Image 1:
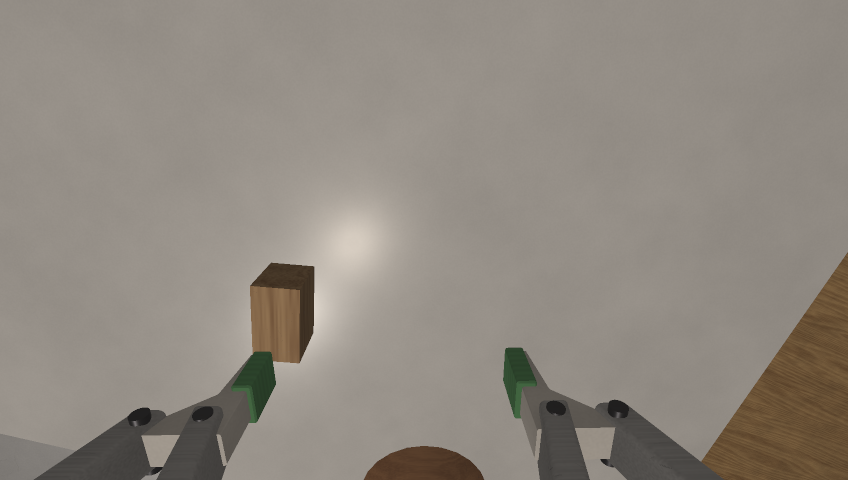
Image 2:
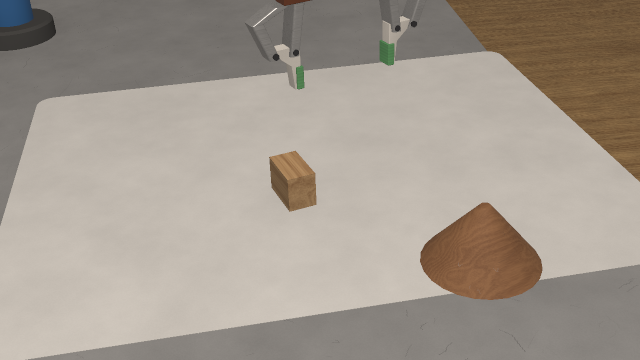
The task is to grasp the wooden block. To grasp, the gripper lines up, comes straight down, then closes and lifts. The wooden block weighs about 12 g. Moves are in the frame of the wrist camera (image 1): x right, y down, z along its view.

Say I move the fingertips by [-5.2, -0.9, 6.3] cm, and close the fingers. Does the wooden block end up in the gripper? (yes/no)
yes

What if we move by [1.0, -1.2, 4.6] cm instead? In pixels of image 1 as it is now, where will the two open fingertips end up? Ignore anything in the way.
[338, 306] and [506, 304]

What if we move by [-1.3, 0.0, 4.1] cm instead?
[278, 336] and [452, 334]

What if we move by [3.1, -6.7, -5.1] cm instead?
[339, 91] and [722, 88]

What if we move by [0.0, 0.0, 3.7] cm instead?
[308, 338] and [485, 336]

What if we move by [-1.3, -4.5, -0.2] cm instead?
[229, 221] and [461, 218]

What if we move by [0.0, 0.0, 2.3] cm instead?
[297, 348] and [491, 345]

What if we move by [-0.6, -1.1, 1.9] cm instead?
[278, 321] and [477, 318]
